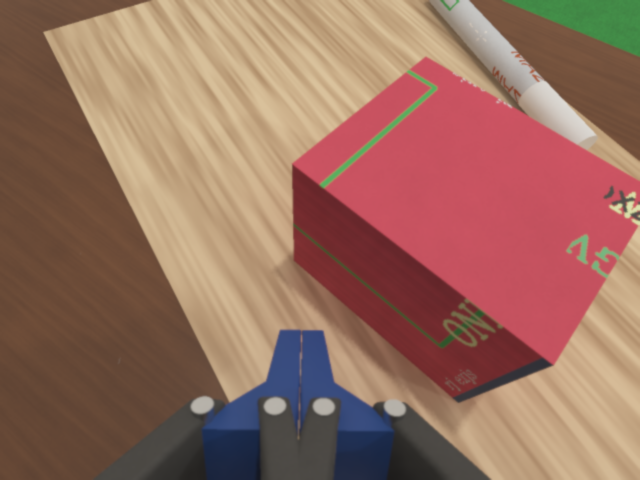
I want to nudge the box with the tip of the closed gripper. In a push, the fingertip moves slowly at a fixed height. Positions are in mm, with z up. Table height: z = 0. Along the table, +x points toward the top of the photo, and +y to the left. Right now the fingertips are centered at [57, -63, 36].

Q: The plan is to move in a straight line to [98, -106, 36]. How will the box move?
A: It slides along with almost no turn.
